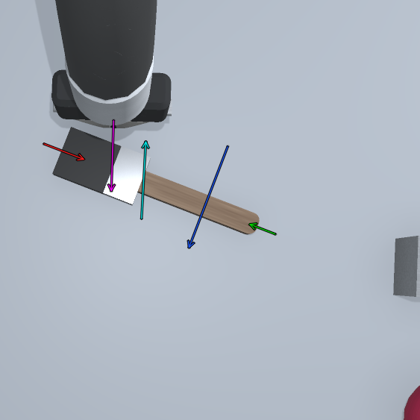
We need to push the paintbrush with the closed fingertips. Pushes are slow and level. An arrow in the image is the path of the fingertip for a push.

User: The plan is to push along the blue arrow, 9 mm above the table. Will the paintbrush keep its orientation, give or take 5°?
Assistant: No
